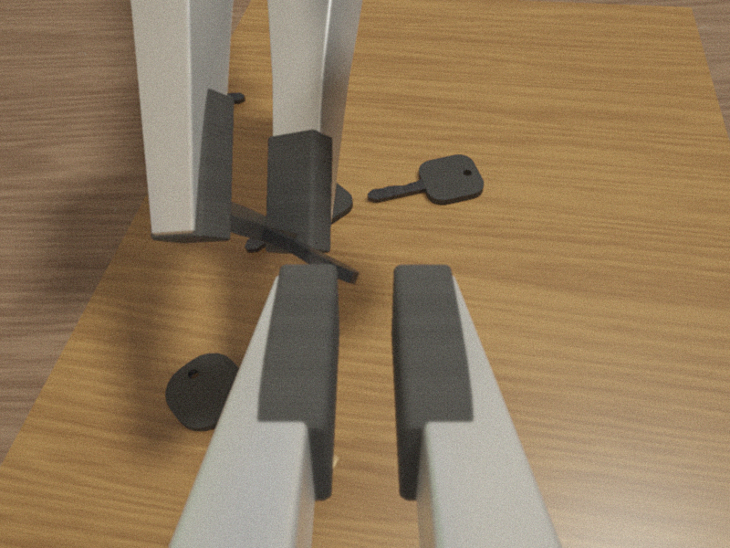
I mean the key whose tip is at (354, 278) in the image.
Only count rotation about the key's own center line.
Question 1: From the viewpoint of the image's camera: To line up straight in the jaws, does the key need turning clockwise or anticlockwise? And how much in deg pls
Anticlockwise, 4°
